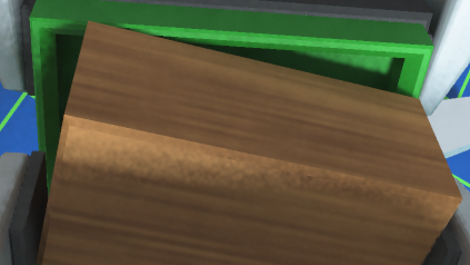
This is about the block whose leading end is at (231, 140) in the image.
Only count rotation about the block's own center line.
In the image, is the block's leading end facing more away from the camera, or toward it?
away
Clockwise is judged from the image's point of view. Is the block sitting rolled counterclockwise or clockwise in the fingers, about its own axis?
clockwise
